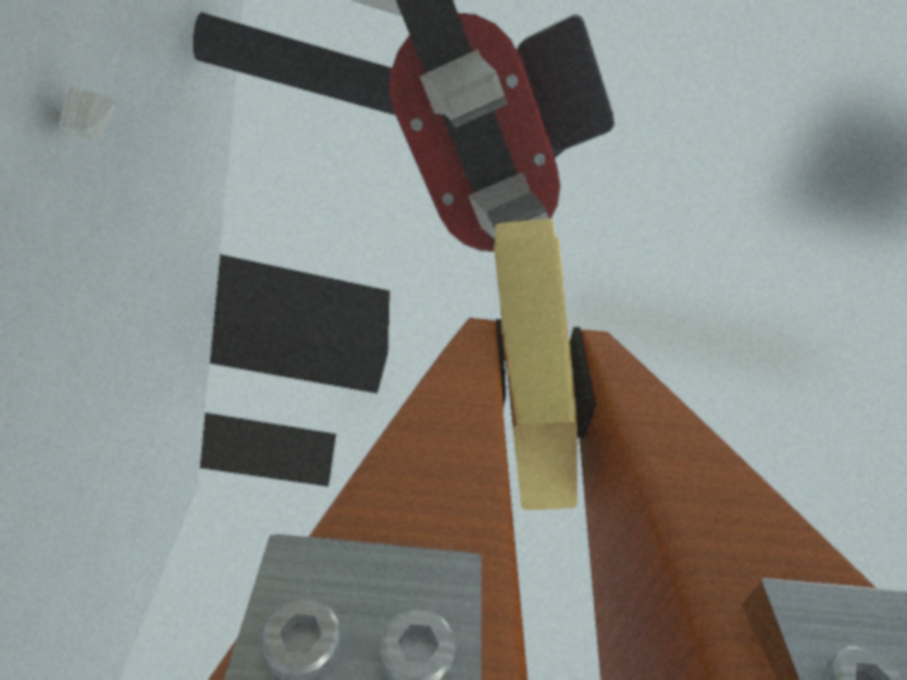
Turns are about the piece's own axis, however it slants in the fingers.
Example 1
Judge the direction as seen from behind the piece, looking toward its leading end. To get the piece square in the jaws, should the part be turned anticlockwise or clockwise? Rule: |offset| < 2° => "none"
Clockwise
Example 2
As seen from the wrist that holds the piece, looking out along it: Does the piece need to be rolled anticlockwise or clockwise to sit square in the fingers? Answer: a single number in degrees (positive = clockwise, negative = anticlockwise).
13
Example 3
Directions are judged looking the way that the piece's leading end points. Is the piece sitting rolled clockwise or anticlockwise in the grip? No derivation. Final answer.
Anticlockwise
